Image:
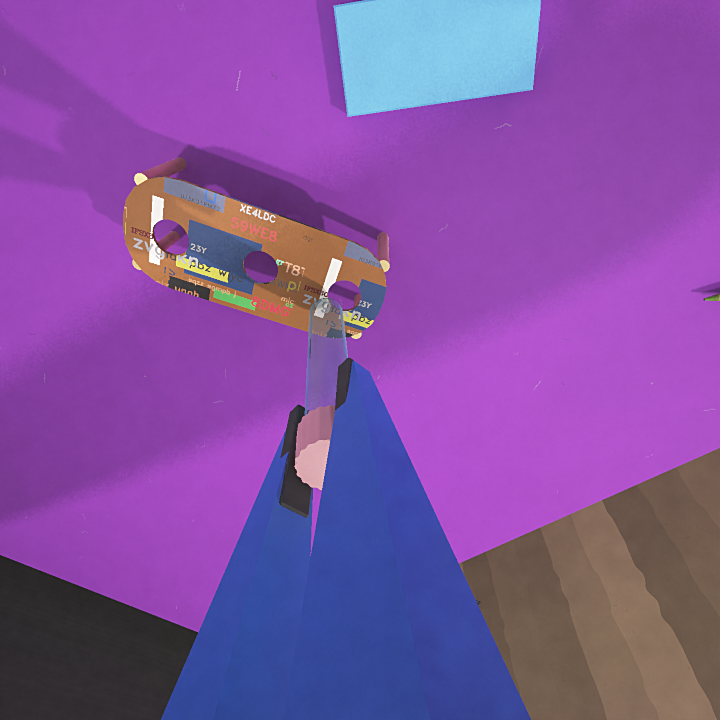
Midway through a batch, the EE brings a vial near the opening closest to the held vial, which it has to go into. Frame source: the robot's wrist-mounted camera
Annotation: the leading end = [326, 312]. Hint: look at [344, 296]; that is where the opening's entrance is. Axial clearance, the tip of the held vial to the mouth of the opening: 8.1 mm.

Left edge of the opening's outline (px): [327, 292]
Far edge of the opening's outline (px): [341, 310]
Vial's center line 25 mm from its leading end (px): [327, 342]
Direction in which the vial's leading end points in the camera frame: [-0.09, -0.52, 0.85]
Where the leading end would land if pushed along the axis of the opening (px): [328, 303]
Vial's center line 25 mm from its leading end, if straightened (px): [318, 346]
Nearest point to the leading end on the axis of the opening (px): [342, 305]
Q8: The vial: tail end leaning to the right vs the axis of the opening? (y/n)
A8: Yes
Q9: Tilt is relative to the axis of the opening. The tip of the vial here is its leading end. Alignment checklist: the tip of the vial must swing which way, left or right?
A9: right
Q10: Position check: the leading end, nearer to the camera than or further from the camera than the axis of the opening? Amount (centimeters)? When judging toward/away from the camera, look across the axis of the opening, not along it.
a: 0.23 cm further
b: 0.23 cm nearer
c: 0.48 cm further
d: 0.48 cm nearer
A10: c
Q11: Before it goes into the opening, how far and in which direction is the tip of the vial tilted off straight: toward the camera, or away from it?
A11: 5° away from the camera
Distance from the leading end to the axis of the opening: 0.76 cm
